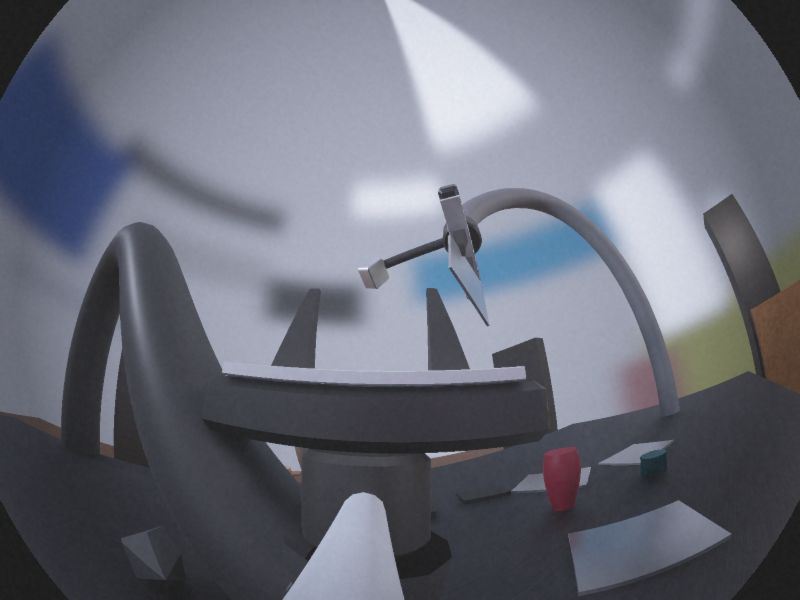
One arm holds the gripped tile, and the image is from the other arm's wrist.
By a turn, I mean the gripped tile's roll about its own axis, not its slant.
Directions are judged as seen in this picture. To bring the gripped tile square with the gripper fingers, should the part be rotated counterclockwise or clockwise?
clockwise
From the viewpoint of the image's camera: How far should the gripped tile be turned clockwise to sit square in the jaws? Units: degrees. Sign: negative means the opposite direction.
17
